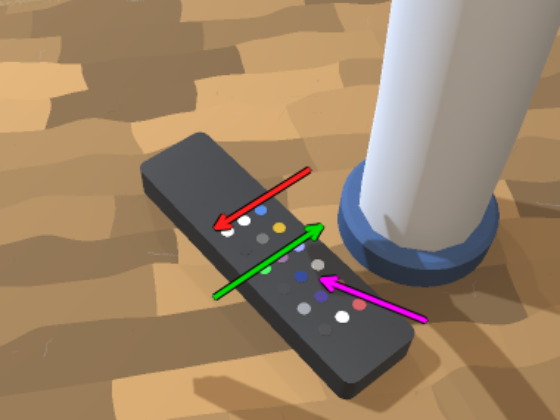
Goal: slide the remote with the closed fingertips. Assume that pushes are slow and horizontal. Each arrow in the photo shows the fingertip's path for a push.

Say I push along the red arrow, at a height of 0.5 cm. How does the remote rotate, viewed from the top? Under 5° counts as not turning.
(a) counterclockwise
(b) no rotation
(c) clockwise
a
